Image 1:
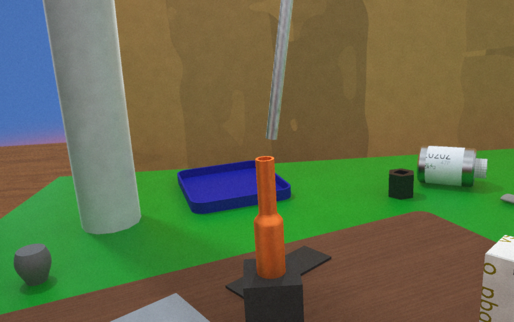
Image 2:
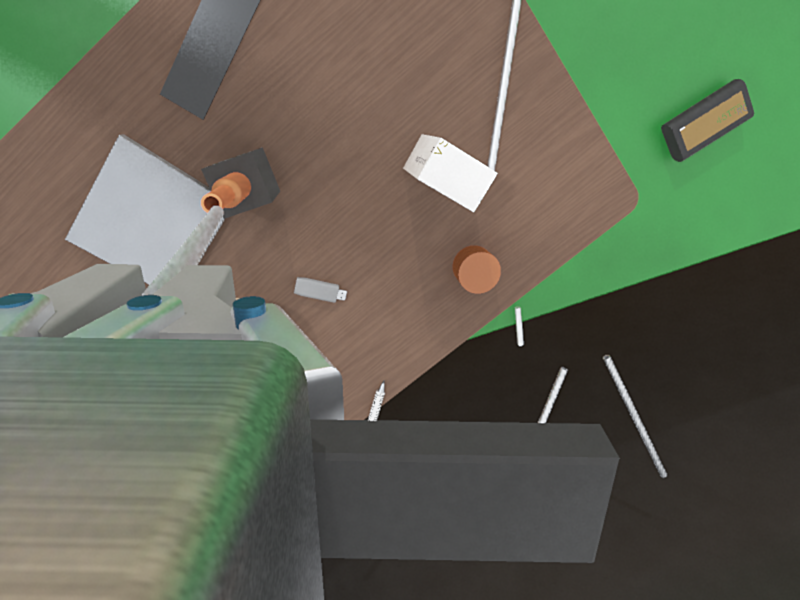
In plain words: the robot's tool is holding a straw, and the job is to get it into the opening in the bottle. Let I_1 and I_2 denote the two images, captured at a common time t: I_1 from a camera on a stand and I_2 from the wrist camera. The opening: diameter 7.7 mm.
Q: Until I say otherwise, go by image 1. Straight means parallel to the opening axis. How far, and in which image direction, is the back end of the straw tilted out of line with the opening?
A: 9° to the right

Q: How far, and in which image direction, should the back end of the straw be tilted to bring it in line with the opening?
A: 9° to the left

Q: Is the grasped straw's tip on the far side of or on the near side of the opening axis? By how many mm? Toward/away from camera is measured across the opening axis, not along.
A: 3.5 mm to the near side

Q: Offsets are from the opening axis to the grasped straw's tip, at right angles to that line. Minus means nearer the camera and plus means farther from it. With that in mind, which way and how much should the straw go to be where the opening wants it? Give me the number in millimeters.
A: +3.5 mm
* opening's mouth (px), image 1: (264, 158)
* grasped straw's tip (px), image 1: (271, 138)
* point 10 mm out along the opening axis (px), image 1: (263, 140)
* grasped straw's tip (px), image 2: (217, 212)
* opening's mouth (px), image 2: (211, 203)
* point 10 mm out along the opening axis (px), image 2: (206, 207)
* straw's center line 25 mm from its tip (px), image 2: (212, 218)
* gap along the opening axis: 11.8 mm
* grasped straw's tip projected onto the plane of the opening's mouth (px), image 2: (222, 208)
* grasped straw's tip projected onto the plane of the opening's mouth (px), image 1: (272, 159)

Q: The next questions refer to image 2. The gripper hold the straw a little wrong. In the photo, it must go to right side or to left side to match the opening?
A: Left side
